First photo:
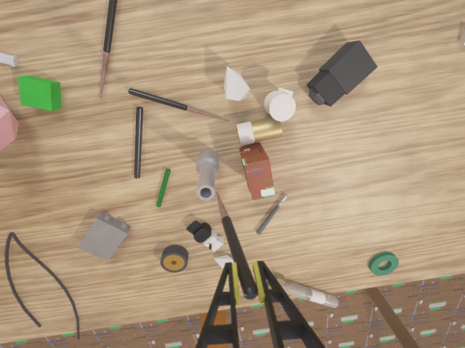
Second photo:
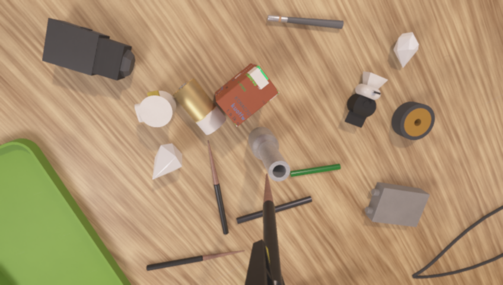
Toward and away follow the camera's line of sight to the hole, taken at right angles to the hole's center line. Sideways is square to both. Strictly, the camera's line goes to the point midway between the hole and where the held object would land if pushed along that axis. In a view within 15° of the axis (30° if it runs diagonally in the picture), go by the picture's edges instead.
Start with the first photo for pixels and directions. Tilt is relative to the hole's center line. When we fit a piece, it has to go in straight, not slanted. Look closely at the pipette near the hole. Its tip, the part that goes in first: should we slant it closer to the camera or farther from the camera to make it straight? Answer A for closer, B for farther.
A
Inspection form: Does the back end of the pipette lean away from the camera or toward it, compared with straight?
The back end leans 8° toward the camera.
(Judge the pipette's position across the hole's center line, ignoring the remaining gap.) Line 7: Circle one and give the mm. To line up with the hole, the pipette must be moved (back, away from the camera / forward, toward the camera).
Back, away from the camera, 10.4 mm
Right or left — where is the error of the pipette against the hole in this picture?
Right
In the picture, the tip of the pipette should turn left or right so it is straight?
right
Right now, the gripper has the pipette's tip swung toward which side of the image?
Left
